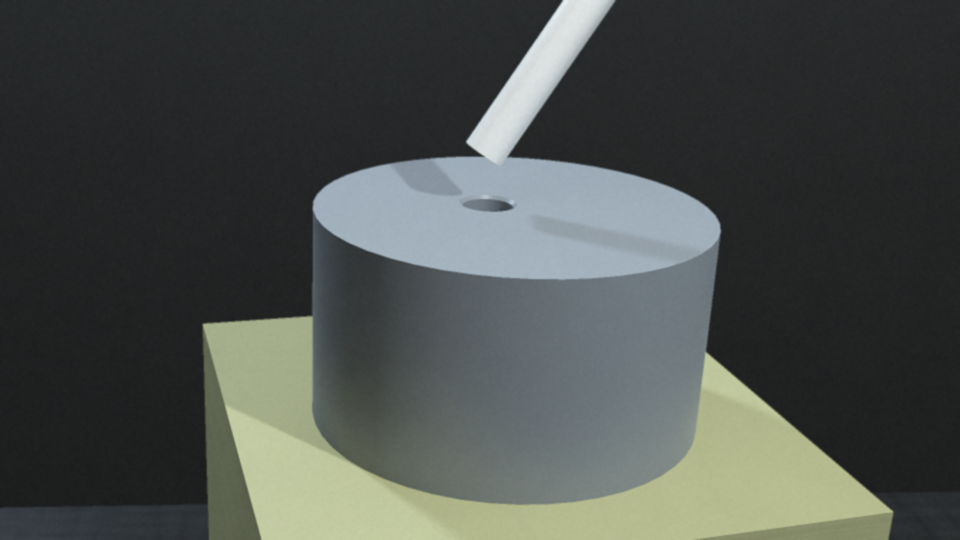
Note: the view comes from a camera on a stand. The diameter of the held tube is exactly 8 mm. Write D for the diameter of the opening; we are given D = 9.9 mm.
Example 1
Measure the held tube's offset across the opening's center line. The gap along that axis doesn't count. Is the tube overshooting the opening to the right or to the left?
left
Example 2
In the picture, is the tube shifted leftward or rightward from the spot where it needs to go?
It's shifted leftward.
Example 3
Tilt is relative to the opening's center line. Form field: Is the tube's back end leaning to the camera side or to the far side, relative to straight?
The back end leans 11° to the far side.
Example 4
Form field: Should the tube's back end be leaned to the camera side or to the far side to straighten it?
The back end should be leaned 11° to the camera side.
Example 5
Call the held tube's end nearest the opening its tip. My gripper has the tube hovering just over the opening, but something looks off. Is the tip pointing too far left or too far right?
Too far left.
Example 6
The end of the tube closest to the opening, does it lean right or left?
It leans left.
